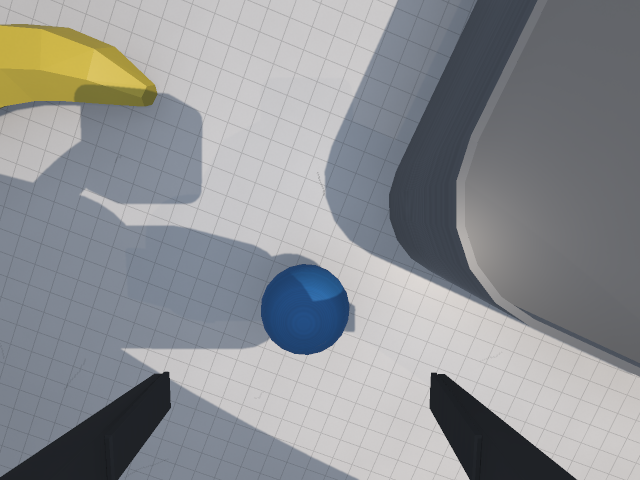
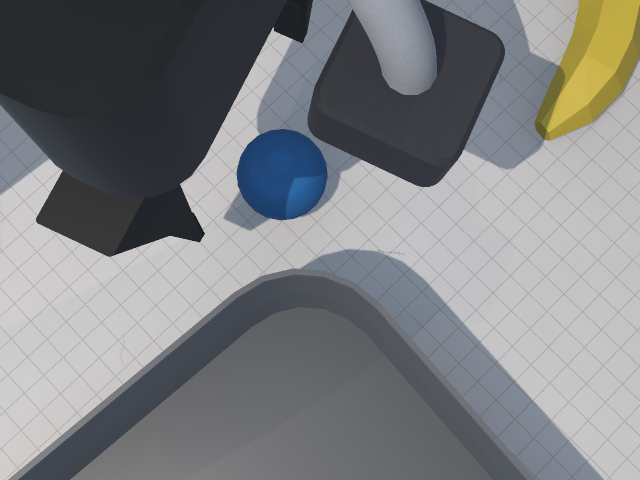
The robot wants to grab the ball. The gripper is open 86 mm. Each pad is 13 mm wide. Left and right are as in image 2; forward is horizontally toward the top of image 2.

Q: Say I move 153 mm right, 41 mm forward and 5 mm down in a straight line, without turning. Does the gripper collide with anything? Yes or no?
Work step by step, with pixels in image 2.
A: Path of the gripper's tip: (240, 129) to (620, 37)
Height above the table: 55 mm to 50 mm
Nothing is in the way.
Answer: No
